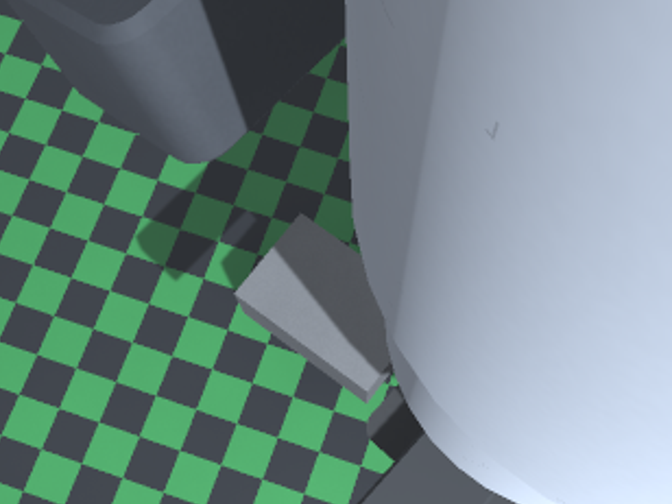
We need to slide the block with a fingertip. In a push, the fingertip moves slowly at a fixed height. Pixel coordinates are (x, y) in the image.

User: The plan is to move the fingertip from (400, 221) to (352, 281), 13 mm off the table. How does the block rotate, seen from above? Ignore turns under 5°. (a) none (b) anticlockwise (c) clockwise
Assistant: a
